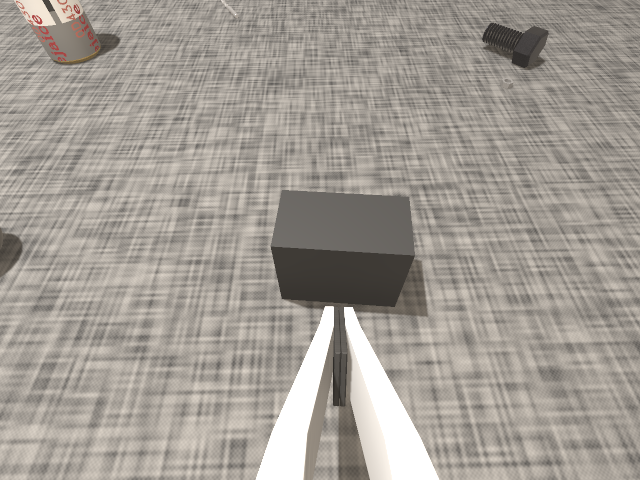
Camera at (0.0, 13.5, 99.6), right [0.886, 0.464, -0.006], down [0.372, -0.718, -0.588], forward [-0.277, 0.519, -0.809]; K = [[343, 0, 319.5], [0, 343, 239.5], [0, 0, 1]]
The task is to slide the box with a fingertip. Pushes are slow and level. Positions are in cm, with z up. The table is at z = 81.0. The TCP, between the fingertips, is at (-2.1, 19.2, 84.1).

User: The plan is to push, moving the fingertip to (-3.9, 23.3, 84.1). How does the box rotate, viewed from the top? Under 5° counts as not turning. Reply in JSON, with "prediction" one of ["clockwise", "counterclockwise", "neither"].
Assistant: {"prediction": "neither"}
